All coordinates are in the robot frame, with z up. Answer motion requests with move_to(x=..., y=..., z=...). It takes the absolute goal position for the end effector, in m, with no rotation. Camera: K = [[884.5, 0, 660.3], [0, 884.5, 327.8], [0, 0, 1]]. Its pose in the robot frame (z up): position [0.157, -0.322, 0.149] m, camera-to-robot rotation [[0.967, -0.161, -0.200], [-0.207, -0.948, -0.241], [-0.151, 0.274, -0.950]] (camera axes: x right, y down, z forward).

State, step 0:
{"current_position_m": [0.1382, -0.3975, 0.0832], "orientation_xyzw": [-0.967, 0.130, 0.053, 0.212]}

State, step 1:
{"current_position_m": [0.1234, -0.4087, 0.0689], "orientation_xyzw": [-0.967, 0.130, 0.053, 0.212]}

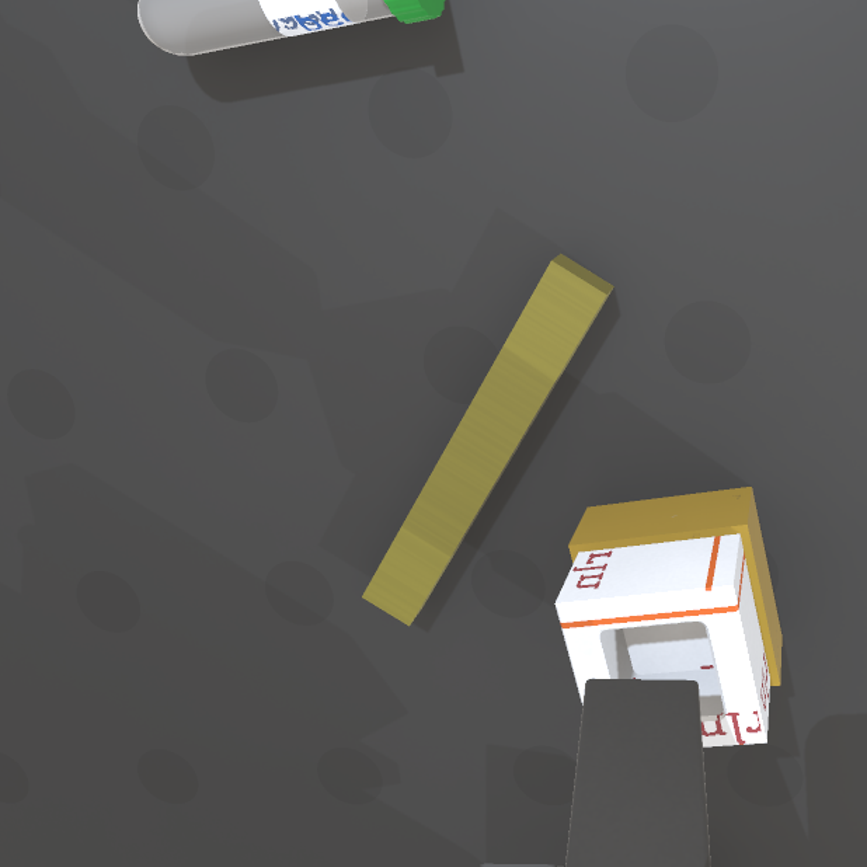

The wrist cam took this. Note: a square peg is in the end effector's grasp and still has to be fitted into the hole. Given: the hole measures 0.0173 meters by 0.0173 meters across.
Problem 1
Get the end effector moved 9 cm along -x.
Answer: move_to(x=0.0334, y=-0.4087, z=0.0689)
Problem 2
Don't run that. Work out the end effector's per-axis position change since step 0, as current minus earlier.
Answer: [-0.0148, -0.0112, -0.0143]
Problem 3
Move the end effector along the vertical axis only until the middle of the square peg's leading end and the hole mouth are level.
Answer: move_to(x=0.1234, y=-0.4087, z=0.0589)
